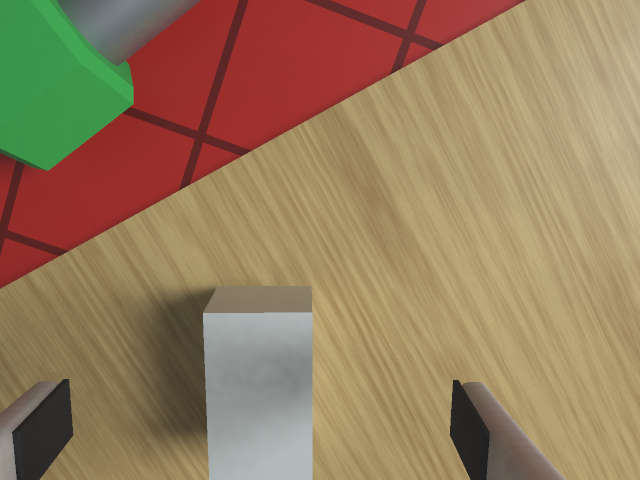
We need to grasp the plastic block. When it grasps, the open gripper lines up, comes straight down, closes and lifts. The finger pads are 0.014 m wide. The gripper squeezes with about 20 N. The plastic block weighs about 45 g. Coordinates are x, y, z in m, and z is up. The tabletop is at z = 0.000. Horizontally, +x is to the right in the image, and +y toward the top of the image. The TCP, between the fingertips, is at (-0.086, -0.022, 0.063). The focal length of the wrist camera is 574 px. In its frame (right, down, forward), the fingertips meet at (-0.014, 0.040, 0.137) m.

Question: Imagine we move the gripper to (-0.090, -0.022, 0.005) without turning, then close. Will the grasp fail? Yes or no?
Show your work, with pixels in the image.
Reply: Open fingertips: (127, 323) and (395, 325)
Their height above the table: 0.005 m
Way in: clear.
The fingers overlap it by 0.024 m from their tips.
Width at the pads: 0.031 m
Once gripped, the pads press on it head-on.
Weight: about 45 g
Center of mass: (262, 379), 0.016 m horizontally from the middle of where it's gripped
The pads can hold that.
Answer: No

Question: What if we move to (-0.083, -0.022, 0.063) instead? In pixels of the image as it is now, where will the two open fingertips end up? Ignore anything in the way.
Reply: (82, 407) and (461, 407)

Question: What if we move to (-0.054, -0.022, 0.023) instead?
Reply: (230, 343) and (522, 344)
